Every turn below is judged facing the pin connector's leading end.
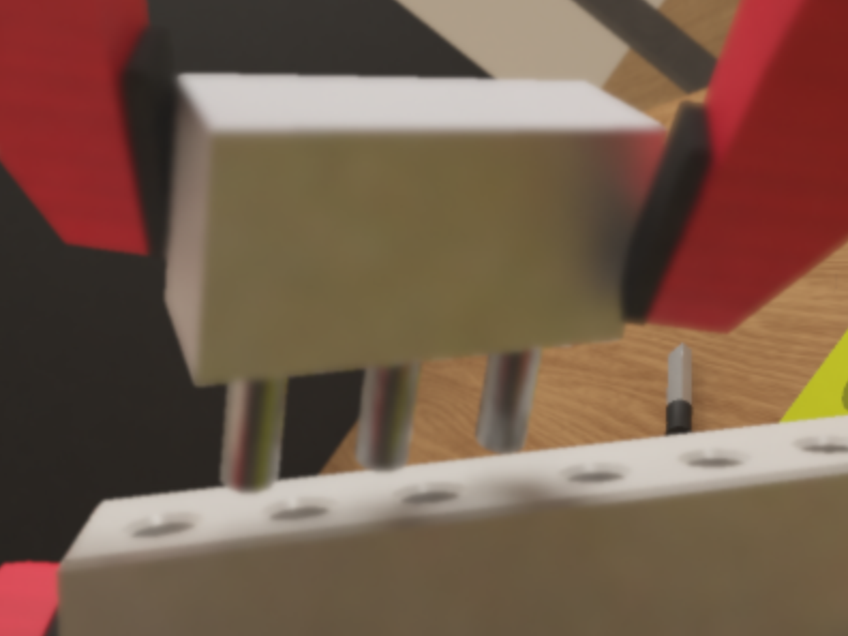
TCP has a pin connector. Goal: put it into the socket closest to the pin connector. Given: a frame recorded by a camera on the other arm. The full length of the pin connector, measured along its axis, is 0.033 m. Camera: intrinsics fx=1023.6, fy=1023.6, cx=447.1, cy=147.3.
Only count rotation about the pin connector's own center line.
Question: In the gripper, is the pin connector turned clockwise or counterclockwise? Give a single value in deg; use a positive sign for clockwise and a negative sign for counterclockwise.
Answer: 26
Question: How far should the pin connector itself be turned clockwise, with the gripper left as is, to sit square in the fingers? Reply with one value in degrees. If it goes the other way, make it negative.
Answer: -26
